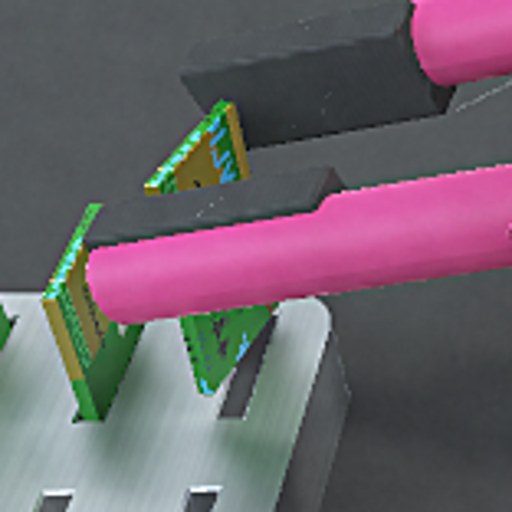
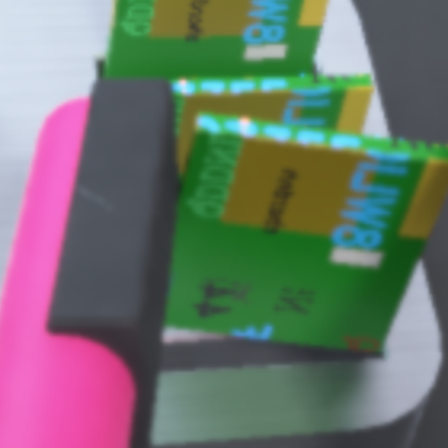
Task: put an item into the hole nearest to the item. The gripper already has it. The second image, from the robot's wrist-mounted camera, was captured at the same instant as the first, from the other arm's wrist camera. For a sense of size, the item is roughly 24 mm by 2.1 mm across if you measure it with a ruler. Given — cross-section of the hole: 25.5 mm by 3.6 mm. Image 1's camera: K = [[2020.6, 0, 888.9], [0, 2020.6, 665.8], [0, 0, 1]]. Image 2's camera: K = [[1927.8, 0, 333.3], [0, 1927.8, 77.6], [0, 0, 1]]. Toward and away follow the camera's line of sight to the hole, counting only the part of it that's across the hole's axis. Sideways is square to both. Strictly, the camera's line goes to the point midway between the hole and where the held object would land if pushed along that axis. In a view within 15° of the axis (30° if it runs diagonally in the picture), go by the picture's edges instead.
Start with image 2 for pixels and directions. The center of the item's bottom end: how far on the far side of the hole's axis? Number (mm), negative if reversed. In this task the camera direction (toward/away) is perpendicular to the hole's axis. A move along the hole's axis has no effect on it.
0.4

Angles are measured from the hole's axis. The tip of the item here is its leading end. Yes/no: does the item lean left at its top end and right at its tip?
no

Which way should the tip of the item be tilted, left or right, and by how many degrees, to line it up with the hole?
Right, 2 degrees

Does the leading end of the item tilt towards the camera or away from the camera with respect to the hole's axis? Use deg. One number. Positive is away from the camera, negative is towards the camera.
0

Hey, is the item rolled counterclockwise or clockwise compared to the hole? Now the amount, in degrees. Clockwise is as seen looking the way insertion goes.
Clockwise, 11 degrees
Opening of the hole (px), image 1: (247, 362)
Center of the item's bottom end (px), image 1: (241, 348)
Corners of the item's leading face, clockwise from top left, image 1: (266, 303), (280, 304), (213, 396), (199, 395)
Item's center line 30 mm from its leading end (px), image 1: (193, 155)
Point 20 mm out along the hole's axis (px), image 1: (213, 241)
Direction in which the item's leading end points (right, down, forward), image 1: [0.00, 0.74, 0.67]
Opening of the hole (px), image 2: (262, 348)
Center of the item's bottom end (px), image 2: (265, 331)
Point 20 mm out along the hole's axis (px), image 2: (291, 232)
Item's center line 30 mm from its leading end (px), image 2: (325, 151)
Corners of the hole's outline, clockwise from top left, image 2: (137, 341), (378, 326), (385, 355), (141, 371)
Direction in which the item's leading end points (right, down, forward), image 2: [-0.21, 0.64, 0.74]
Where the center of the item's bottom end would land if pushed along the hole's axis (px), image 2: (262, 344)
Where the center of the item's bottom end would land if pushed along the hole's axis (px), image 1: (245, 362)

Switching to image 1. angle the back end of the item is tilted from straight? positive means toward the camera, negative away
-2°

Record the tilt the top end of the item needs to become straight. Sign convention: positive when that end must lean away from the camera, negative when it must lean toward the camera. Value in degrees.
-2°
